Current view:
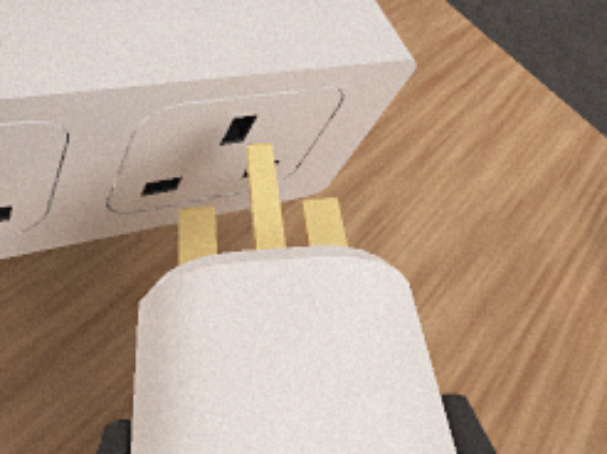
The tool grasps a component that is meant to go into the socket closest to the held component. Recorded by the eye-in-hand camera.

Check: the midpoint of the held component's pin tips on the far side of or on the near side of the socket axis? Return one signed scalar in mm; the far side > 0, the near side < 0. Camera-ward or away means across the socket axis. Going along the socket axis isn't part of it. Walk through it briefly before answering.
Tip at (258, 179), socket at (226, 152)
Gap along the axis ≈ 10.5 mm
Pushed straight in, it lands at (238, 122)
Its miss has a component of 22.8 px to the near side
Scale that way ≈ 2.42 px/mm
Offset = 22.8 / 2.42 = 9.4 mm
Final answer: -9.4

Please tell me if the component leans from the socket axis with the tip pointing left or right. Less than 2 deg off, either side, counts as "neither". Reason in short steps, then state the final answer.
Tip at (258, 179)
30 mm back along its center line: (284, 414)
If it were straight, that would be at (337, 405)
The difference has a component of 53.9 px left
At about 7.79 px/mm, that's 53.9 / 7.79 = 6.9 mm
Its back end leans asin(6.9 / 30) = 13° that way, so its tip points right
Final answer: right

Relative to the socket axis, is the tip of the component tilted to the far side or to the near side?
far side

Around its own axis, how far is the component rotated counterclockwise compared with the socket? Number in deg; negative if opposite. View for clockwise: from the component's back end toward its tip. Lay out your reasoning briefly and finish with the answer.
Across its tip, its midline runs from (176, 184) to (340, 173)
Matched to the socket, that would run from (178, 170) to (334, 187)
So it's rolled about 19° counterclockwise
Final answer: 19
